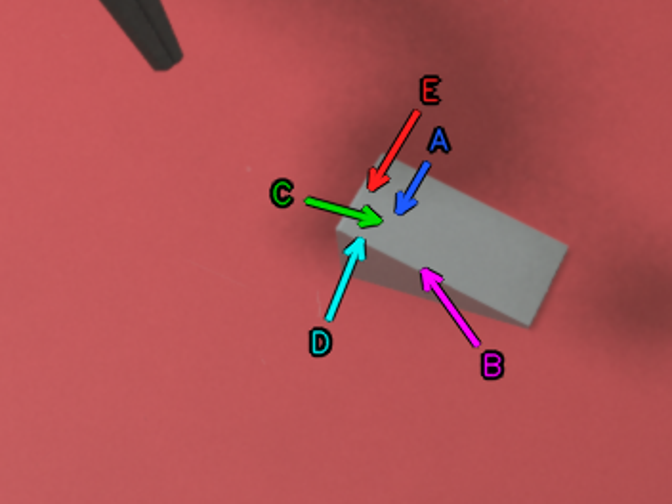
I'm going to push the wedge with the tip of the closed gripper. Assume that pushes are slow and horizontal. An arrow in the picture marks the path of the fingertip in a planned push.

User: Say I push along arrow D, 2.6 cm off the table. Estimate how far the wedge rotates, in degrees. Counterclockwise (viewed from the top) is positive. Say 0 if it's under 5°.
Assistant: -13
